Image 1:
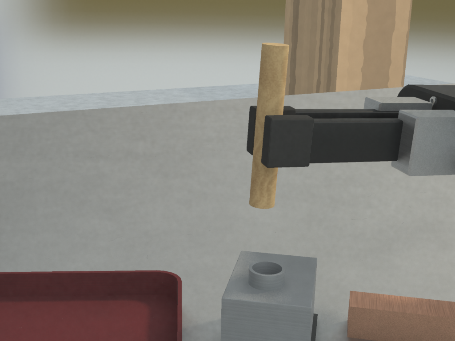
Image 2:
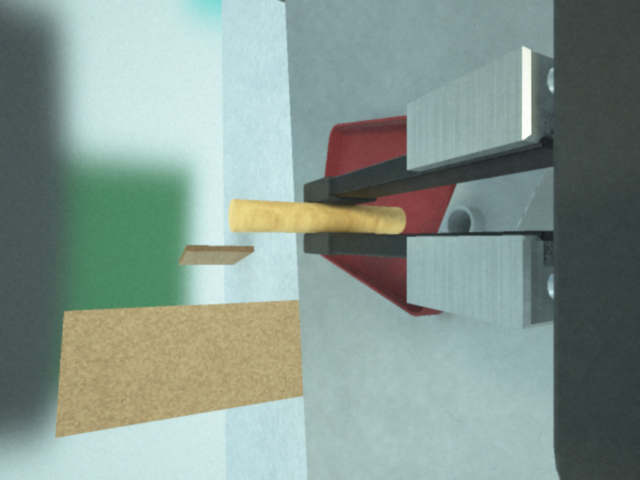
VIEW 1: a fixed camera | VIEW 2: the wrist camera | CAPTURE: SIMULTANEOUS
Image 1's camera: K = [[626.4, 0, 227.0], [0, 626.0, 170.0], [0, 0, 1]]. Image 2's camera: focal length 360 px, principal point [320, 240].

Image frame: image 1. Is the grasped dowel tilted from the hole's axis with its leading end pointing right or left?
left
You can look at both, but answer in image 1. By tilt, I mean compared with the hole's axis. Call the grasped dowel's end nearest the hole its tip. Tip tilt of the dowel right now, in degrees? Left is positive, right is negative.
+2.5°
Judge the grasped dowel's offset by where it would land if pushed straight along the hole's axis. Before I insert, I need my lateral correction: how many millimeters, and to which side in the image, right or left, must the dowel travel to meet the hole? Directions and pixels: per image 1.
4.1 mm, right
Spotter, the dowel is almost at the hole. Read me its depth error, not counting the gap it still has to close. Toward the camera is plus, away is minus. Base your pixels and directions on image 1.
+1.3 mm
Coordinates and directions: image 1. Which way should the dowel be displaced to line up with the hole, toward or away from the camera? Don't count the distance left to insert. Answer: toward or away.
away
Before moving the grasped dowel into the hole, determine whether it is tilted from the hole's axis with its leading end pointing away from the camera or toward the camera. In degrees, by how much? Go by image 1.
away, 0.6°
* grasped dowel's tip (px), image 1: [261, 204]
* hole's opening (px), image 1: [267, 268]
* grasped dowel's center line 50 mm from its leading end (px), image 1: [270, 107]
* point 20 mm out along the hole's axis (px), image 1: [268, 232]
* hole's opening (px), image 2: [458, 224]
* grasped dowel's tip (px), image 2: [397, 220]
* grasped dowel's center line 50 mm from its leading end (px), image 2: [303, 217]
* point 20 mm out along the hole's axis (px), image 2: [428, 222]
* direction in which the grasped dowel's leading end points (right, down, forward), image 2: [0.89, 0.00, 0.45]
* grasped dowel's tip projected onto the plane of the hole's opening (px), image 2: [452, 223]
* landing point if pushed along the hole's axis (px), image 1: [259, 268]
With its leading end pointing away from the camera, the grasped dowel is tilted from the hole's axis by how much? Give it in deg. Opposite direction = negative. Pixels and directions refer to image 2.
2.2
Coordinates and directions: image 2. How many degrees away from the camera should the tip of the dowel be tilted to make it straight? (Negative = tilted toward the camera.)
-2.2°
